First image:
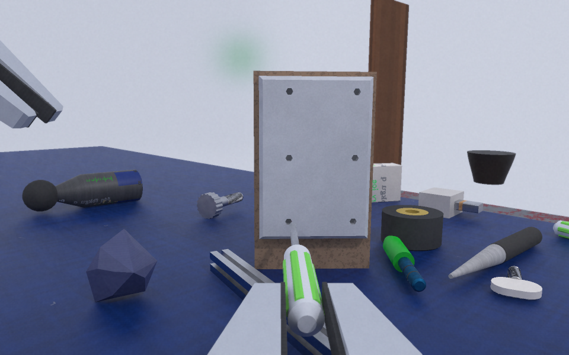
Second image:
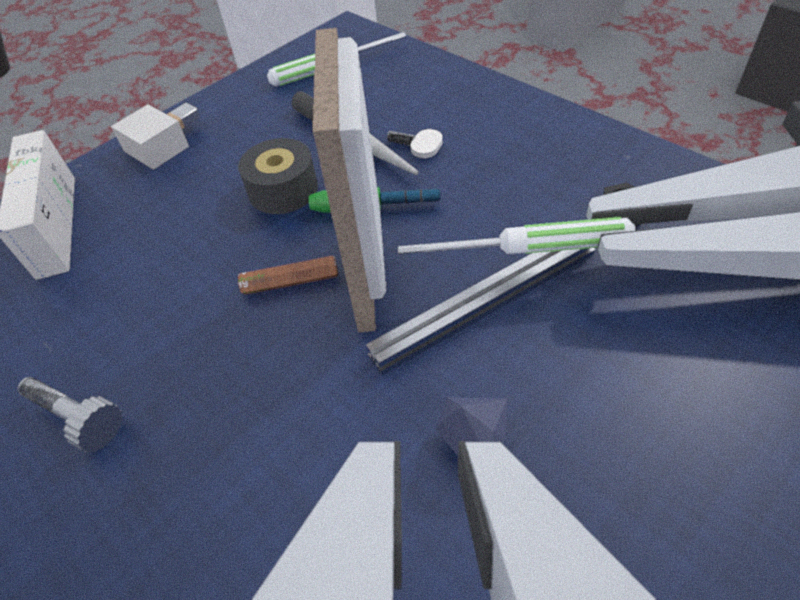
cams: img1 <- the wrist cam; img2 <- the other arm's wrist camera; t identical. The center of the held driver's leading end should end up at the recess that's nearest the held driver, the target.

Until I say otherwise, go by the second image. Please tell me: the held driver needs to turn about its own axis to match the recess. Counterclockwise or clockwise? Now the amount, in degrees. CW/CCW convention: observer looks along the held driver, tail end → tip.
Can't tell exactly from this view: somewhere between 8° clockwise and 28° counterclockwise. A closer look or another angle would help.
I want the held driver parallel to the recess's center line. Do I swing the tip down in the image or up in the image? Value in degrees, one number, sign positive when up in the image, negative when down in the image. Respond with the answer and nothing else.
-1
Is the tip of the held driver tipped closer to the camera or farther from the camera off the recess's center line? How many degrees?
0°
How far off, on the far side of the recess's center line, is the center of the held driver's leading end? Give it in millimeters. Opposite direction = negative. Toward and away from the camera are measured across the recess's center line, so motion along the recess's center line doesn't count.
+1
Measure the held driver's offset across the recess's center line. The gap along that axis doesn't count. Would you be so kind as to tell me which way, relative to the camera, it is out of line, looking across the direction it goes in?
Away from the camera
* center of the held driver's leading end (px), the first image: x=292, y=225
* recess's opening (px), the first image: x=288, y=221
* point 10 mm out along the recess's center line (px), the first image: x=289, y=227
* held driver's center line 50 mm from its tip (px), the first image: x=297, y=262
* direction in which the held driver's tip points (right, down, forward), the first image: [-0.02, -0.17, 0.98]
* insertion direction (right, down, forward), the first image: [-0.04, -0.16, 0.99]
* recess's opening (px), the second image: x=382, y=255
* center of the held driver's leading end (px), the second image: x=398, y=250
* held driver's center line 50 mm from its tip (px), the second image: x=521, y=239
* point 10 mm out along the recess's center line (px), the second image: x=406, y=252
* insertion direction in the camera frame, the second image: [-0.99, 0.11, 0.01]
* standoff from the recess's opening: 7 mm
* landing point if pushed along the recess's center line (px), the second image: x=382, y=252
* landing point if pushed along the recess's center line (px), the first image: x=291, y=221
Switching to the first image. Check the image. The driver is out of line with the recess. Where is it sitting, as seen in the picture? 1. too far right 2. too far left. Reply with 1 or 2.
1
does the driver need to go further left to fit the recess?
yes
